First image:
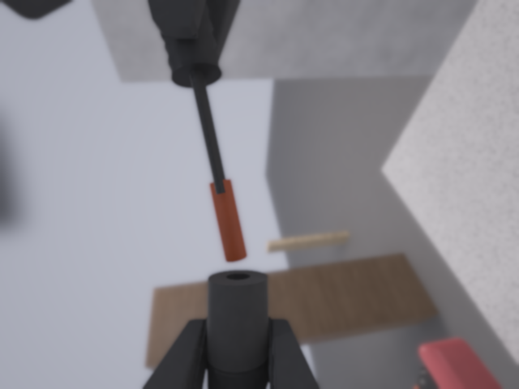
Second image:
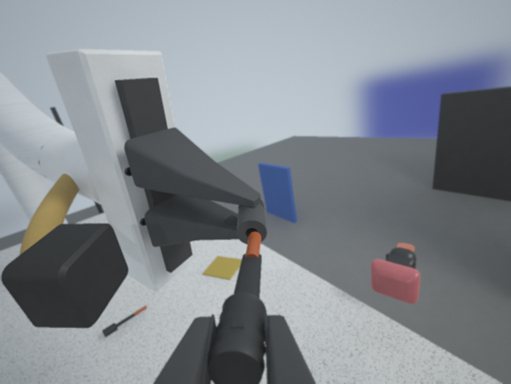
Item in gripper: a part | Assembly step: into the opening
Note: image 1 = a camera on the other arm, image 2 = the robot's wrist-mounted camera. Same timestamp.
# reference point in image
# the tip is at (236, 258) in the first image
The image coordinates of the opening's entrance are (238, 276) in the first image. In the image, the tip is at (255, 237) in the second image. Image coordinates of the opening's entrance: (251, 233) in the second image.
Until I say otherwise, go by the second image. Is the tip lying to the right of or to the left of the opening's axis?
right

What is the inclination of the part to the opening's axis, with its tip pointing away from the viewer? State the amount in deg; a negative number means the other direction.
12

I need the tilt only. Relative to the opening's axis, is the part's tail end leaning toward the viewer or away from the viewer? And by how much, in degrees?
toward, 12°

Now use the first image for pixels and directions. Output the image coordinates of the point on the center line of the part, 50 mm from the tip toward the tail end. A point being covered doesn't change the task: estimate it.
(192, 53)

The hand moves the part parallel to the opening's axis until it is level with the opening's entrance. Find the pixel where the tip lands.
(236, 274)

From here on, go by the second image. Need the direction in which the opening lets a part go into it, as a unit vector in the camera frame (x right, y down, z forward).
[-0.02, -0.46, 0.89]

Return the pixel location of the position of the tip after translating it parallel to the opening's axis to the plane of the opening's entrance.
(254, 232)

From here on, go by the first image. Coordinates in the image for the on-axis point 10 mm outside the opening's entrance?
(238, 233)

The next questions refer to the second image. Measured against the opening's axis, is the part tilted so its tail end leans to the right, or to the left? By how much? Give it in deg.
left, 5°

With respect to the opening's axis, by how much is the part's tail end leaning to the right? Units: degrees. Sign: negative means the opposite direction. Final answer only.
-5

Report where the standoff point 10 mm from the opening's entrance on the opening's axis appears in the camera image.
(251, 247)
